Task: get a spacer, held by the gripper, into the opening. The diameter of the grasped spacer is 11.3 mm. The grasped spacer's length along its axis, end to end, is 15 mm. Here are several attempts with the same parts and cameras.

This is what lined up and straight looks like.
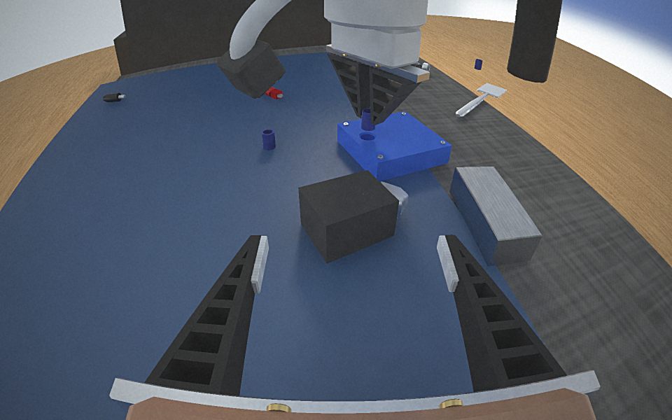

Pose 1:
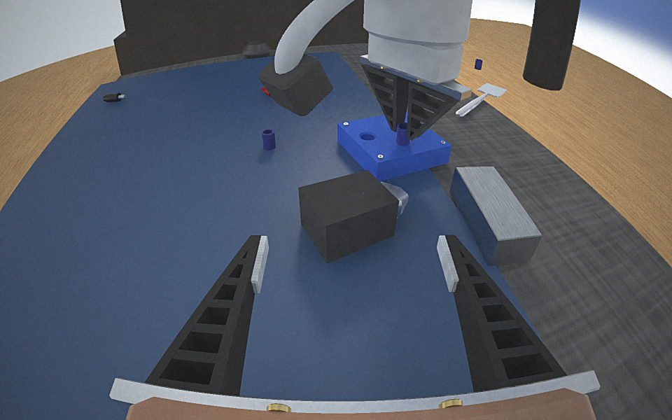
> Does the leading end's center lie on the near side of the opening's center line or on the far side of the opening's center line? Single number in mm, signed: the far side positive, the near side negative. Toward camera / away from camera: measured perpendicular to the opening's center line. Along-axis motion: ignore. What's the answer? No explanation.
-8
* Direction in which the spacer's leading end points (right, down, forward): [0.09, 0.67, 0.74]

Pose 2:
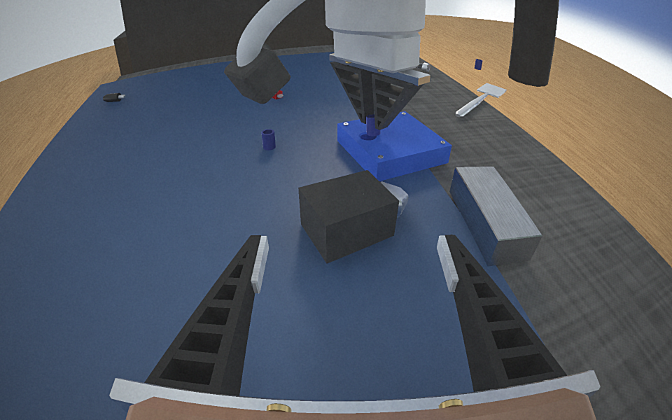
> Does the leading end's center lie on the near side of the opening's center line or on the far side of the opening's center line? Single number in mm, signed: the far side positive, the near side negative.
+3
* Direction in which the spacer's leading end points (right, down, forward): [0.07, 0.84, 0.53]
